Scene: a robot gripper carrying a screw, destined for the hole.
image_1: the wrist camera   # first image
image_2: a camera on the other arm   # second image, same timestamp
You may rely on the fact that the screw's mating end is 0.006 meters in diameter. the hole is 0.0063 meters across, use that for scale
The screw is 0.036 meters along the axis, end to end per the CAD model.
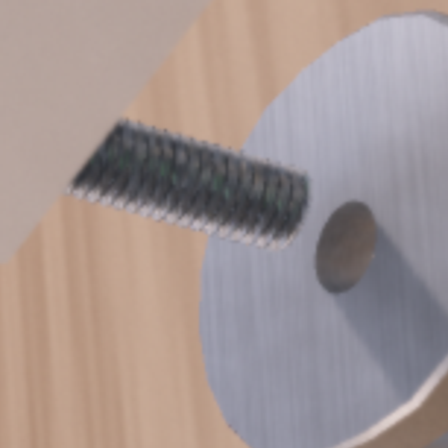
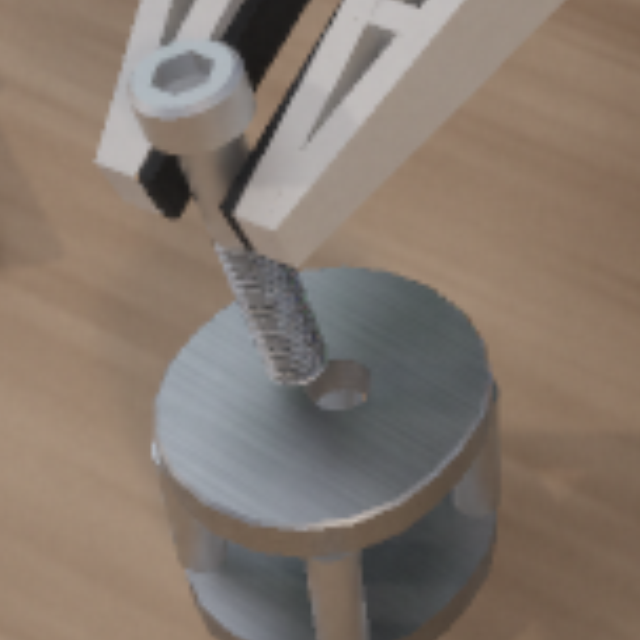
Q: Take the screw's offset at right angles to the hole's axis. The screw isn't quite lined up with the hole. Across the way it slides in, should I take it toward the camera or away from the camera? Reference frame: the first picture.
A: toward
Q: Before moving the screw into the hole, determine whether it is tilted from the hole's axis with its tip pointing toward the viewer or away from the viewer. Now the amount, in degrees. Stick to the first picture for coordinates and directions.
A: 8.4 deg toward
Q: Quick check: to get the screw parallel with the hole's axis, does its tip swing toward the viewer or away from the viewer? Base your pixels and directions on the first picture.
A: away
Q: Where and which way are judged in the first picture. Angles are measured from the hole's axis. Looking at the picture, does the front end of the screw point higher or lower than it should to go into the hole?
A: lower
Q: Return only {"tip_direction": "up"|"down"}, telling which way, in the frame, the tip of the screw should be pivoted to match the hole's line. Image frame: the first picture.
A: {"tip_direction": "up"}
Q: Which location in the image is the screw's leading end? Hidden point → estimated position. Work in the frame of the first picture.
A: (289,211)
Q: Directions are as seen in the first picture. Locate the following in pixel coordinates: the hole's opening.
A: (344,247)
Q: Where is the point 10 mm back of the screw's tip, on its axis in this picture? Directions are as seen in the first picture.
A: (156,174)
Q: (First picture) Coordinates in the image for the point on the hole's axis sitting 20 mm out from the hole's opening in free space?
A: (84,197)
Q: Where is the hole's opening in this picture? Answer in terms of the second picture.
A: (339,384)
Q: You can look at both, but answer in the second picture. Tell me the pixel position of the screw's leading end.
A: (297,363)
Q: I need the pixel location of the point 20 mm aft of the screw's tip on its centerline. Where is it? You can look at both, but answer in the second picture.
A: (238,213)
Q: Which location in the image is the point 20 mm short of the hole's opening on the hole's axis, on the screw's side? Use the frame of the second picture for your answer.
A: (321,237)
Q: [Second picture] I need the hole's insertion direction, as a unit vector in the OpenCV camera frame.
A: [-0.05, 0.67, 0.74]
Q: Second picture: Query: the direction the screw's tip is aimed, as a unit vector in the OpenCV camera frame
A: [0.11, 0.66, 0.74]
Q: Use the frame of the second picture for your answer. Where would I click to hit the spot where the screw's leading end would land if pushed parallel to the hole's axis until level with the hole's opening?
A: (300,382)
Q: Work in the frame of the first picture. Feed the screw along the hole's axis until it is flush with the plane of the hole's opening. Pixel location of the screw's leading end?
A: (323,217)
